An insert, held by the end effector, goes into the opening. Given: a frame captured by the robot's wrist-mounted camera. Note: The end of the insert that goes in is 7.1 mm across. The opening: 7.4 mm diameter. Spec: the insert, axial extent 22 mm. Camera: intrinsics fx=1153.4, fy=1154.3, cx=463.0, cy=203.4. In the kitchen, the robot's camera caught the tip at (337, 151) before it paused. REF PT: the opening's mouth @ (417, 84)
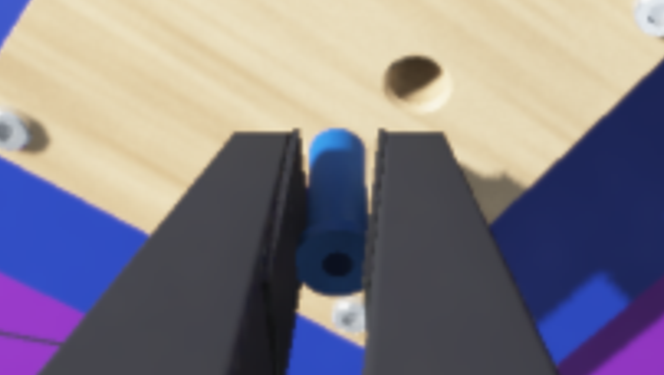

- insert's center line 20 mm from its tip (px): (337, 251)
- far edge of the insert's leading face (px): (335, 175)
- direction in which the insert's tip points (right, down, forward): [-0.09, -0.59, 0.80]
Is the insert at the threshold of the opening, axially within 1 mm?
no
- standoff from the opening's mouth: 10 mm
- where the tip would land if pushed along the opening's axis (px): (343, 108)
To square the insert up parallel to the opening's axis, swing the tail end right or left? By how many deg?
left, 5°
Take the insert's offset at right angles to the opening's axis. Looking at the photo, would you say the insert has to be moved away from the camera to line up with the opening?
No
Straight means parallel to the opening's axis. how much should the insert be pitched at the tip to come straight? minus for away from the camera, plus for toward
+3°
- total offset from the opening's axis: 11 mm
